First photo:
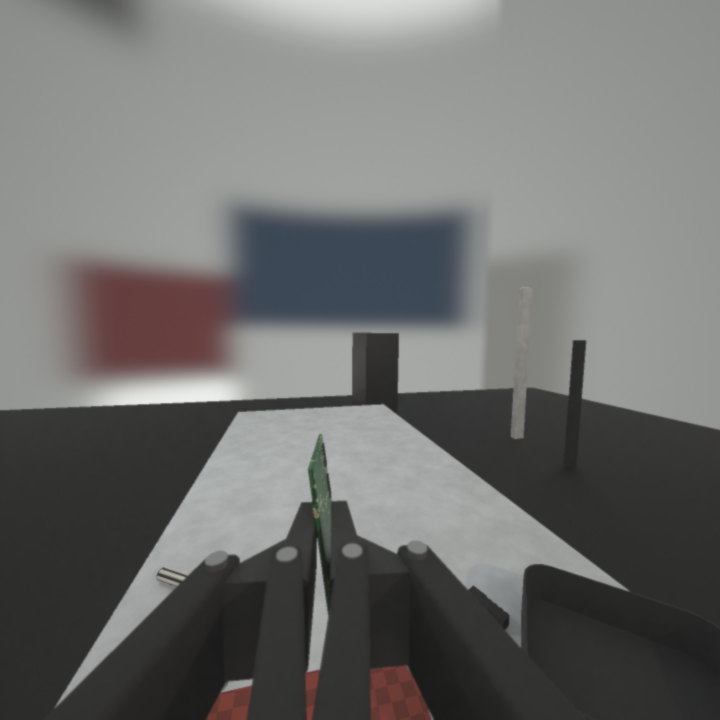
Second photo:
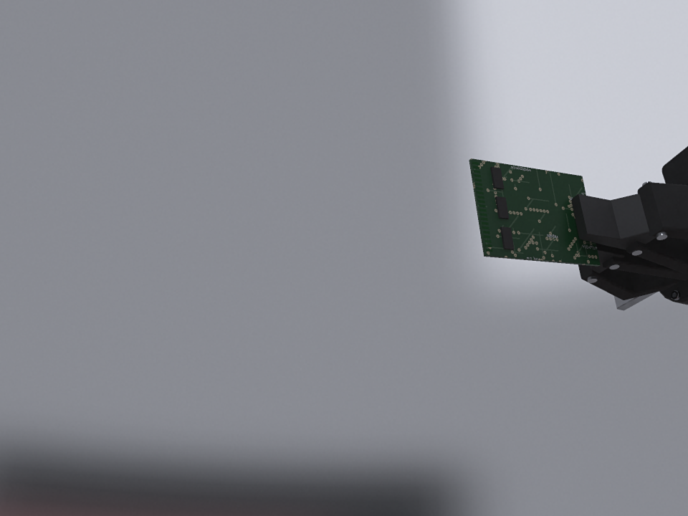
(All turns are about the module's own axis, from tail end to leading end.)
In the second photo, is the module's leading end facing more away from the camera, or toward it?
toward

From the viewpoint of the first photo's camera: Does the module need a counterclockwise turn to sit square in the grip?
no

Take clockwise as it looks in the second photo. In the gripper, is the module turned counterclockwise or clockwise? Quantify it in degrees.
9 degrees clockwise
